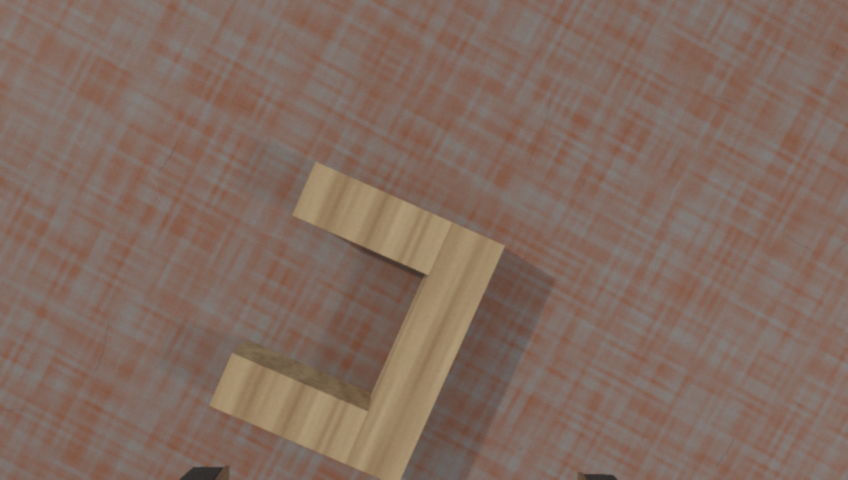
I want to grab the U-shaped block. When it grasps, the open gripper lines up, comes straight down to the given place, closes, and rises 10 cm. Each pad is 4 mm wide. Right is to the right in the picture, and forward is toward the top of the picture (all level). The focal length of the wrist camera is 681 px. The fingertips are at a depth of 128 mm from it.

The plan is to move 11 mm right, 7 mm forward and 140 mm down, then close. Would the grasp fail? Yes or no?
No
